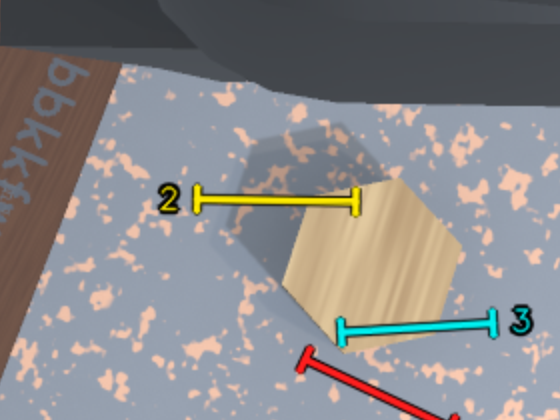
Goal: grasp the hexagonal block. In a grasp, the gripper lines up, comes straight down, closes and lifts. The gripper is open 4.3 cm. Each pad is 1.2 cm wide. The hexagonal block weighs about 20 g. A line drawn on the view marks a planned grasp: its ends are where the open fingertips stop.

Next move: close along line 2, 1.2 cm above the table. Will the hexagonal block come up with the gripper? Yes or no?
No
